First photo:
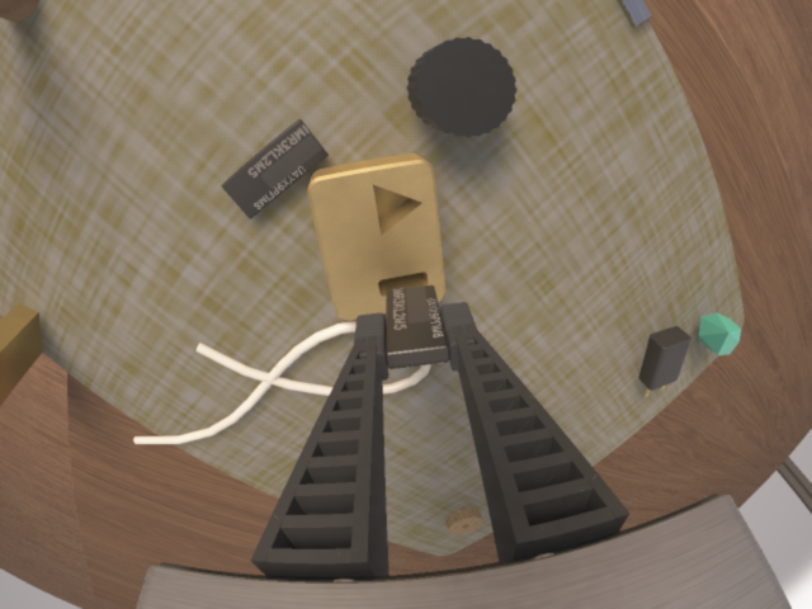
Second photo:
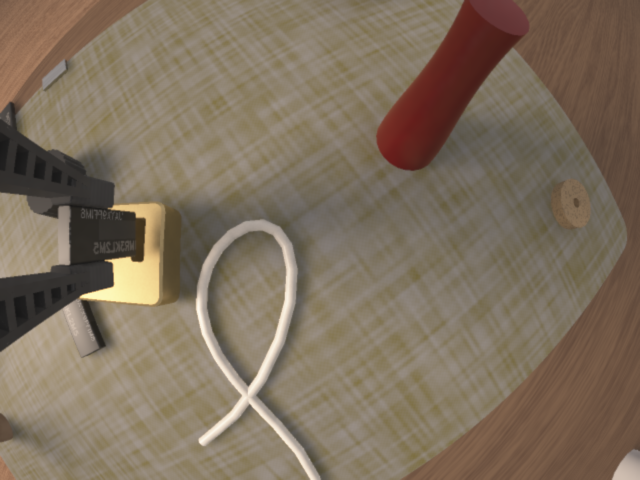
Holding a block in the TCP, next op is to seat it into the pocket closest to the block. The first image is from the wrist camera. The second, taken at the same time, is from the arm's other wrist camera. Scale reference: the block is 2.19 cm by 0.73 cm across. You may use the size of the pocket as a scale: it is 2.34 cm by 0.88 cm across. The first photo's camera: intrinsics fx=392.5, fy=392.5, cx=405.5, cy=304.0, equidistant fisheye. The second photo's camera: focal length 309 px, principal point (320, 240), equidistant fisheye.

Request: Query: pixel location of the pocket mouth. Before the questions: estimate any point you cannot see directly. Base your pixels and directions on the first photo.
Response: (403, 284)
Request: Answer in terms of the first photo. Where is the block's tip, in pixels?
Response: (410, 294)
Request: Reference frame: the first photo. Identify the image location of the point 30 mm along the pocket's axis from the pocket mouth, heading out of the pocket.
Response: (415, 316)
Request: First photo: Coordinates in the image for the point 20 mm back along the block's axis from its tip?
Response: (413, 317)
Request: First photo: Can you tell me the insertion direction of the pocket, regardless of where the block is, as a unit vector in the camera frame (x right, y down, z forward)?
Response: [-0.17, -0.48, 0.86]
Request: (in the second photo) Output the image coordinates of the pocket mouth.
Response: (138, 239)
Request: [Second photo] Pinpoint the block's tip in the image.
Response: (130, 234)
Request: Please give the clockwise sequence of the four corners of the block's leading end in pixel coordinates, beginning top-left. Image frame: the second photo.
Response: (124, 211), (136, 211), (136, 256), (124, 256)
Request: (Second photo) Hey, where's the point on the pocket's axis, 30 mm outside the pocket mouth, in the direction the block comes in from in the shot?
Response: (104, 232)
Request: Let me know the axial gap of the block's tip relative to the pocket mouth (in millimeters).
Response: 9.5
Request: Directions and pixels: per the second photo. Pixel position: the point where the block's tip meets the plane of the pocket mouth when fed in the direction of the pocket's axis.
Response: (139, 236)
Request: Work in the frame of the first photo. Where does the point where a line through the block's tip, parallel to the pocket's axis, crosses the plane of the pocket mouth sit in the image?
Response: (407, 285)
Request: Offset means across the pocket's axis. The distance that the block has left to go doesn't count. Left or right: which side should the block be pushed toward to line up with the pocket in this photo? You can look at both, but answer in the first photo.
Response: left
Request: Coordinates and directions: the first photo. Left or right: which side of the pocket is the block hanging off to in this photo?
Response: right
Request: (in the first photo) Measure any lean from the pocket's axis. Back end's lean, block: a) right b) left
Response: b
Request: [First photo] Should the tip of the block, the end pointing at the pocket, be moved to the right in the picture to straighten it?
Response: No
